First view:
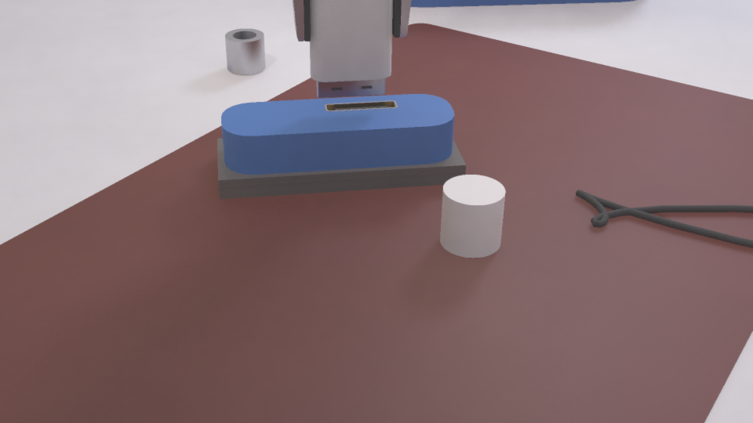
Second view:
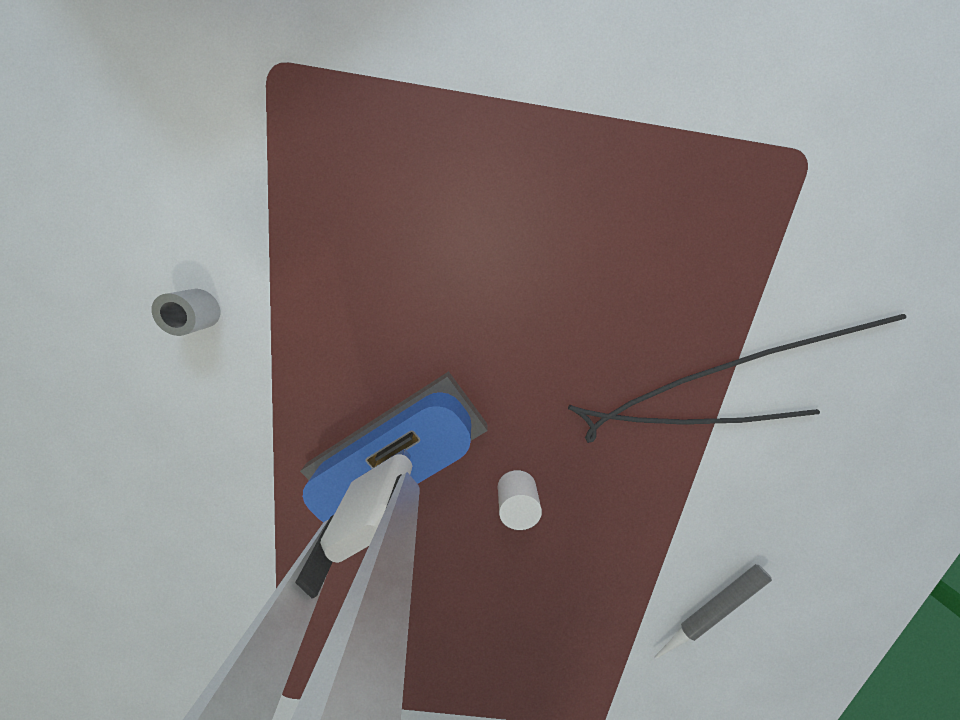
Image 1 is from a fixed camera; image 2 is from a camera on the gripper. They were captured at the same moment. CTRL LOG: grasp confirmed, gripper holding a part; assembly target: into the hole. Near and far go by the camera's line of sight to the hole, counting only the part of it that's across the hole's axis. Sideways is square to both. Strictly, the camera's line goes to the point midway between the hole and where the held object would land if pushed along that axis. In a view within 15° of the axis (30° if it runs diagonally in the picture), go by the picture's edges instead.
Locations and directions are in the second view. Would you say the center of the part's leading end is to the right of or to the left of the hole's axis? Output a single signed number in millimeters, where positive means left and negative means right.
0.3
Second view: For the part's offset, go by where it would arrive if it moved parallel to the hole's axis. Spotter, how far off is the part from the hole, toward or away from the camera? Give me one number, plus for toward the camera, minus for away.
-4.8 mm
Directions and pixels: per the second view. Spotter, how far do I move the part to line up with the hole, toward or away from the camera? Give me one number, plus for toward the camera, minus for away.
+4.8 mm
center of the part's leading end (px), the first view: [350, 94]
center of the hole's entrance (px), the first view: [361, 106]
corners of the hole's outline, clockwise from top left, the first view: [326, 104], [393, 101], [396, 107], [327, 110]
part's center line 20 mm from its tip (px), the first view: [350, 43]
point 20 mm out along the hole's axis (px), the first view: [361, 56]
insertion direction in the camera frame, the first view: [-0.01, 0.86, 0.52]
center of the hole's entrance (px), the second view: [392, 450]
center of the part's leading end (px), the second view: [385, 466]
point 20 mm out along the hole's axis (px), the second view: [381, 476]
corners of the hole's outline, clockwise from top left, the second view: [366, 459], [412, 431], [419, 440], [373, 468]
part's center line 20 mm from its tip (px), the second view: [373, 495]
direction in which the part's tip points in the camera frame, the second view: [0.00, -0.30, 0.95]
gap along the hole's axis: 6.2 mm
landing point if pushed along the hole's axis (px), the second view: [388, 458]
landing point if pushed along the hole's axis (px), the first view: [350, 109]
